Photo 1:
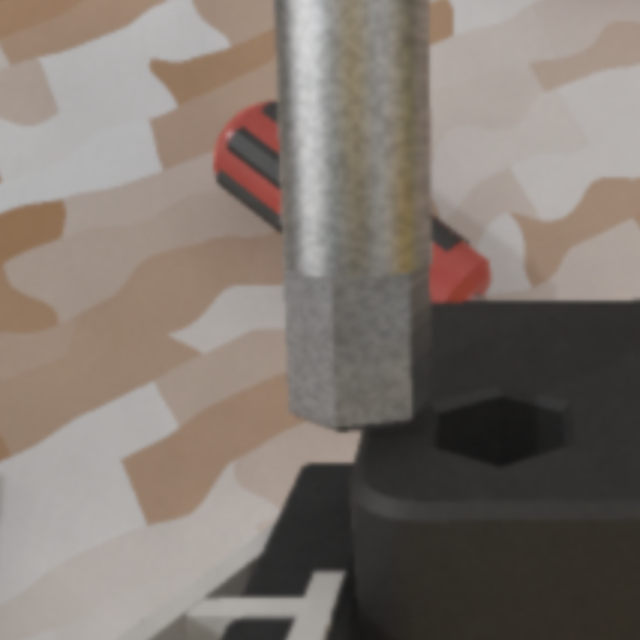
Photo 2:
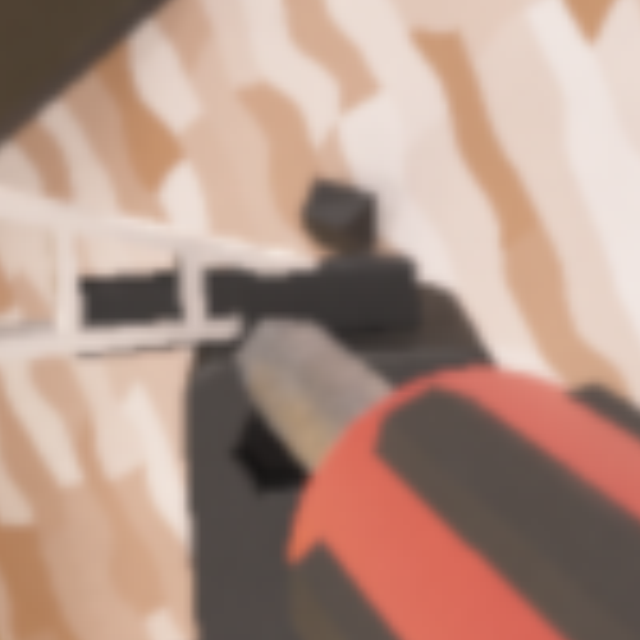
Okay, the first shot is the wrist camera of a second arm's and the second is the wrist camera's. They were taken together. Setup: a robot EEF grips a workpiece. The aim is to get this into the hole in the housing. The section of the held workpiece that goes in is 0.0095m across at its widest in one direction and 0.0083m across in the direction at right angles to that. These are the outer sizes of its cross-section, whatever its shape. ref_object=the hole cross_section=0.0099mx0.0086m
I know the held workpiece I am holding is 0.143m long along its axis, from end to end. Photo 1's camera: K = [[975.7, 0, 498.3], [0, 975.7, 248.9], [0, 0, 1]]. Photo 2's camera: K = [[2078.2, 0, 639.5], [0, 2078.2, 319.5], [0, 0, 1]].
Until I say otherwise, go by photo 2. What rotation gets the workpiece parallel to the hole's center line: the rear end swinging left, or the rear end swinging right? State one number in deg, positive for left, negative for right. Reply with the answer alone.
10

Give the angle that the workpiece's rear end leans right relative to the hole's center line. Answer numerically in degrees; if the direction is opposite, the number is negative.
10

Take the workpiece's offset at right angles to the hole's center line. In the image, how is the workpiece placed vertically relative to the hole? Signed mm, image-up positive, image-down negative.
+9.1 mm

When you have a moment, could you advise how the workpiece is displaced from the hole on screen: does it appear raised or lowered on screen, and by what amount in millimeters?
Raised, 9.1 mm

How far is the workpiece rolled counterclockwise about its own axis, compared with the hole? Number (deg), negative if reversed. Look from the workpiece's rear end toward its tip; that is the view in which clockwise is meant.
-12

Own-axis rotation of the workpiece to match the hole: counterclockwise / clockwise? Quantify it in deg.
counterclockwise, 12°
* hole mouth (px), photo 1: (499, 422)
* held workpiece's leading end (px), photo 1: (361, 411)
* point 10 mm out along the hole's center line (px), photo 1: (498, 281)
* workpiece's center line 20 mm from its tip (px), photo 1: (354, 107)
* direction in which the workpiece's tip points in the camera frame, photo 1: [0.00, 0.99, 0.16]
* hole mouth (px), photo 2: (286, 450)
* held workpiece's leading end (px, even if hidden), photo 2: (281, 361)
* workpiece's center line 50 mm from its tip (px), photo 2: (398, 474)
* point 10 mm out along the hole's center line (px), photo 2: (286, 473)
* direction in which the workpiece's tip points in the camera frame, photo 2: [-0.34, -0.15, 0.93]
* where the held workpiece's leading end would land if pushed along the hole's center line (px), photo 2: (281, 359)
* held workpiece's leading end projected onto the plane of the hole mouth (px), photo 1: (362, 423)
